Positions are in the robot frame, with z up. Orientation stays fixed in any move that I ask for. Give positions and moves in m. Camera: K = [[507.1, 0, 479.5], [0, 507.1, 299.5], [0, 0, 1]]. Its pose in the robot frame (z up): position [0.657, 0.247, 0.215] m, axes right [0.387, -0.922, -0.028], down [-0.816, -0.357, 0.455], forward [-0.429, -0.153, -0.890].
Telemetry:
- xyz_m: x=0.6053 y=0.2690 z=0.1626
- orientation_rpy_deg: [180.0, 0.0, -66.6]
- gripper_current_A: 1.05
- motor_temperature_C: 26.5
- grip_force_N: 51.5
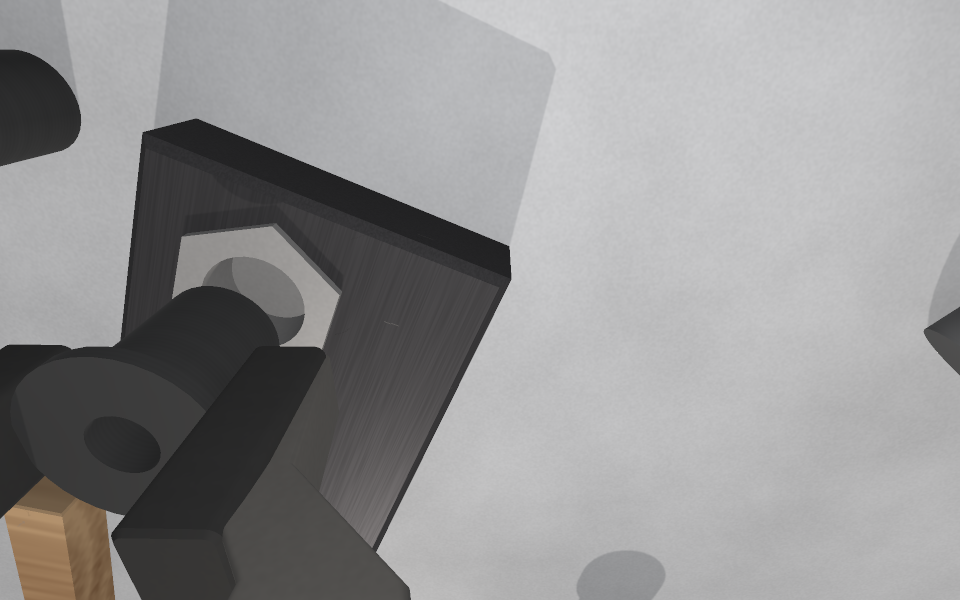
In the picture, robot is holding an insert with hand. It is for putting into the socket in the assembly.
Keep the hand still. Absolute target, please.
x=0.6053 y=0.2690 z=0.1626
